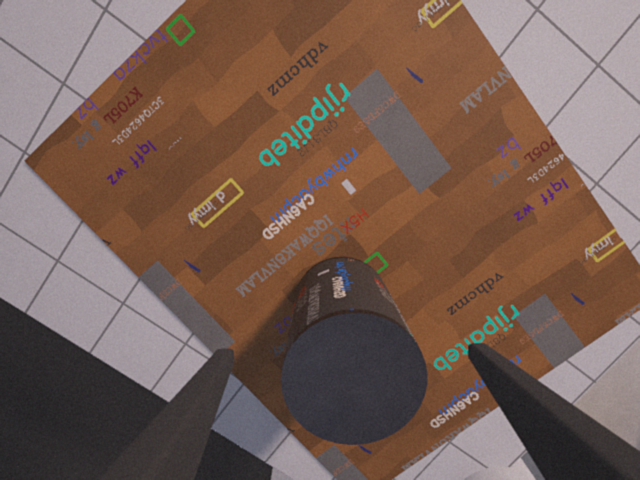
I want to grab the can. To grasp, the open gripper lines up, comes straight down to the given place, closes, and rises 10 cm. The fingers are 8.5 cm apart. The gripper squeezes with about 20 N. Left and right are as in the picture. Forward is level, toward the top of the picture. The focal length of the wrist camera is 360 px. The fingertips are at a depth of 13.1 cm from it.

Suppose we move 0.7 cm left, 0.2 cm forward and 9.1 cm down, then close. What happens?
A finger catches its edge, and pushes it aside.

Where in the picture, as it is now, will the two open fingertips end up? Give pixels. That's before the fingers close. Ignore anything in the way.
(256, 275) and (395, 271)

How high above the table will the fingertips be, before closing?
6.2 cm
